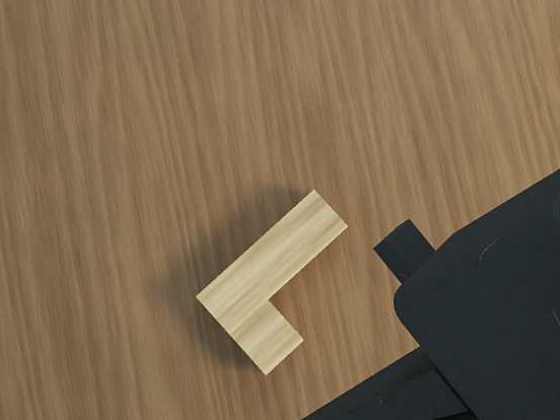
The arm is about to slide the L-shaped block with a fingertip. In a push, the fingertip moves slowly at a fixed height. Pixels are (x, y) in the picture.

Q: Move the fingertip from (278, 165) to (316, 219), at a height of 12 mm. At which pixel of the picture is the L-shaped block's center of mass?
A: (270, 280)

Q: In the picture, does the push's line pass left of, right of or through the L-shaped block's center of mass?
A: Right of it

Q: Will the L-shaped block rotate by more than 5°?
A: Yes
